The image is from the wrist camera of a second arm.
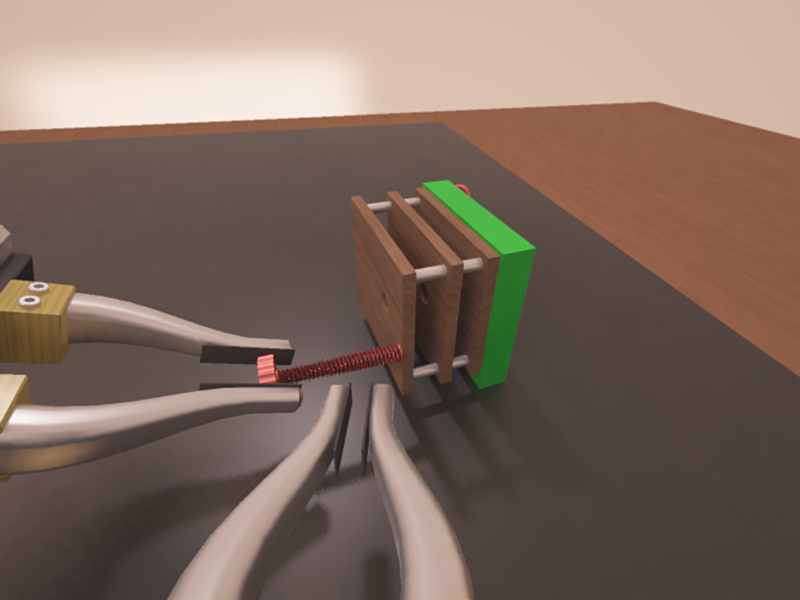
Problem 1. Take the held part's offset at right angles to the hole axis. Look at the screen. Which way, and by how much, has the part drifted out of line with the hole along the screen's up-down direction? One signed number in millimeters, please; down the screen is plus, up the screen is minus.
+23 mm
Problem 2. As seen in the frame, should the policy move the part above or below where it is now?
Above
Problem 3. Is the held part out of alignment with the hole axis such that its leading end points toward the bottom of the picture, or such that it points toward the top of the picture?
down
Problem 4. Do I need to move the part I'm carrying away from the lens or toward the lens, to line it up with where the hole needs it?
I need to move it away from the lens.
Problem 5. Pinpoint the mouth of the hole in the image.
(384, 302)
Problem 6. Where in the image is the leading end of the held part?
(400, 352)
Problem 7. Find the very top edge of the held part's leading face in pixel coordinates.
(398, 343)
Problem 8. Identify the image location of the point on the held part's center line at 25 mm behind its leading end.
(341, 364)
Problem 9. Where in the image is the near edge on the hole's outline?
(386, 300)
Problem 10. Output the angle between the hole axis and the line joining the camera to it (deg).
76
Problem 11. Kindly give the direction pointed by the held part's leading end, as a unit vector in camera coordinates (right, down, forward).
[0.95, -0.17, 0.27]
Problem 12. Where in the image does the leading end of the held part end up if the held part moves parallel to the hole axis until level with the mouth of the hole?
(401, 351)
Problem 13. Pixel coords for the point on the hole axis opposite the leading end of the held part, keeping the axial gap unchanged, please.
(383, 302)
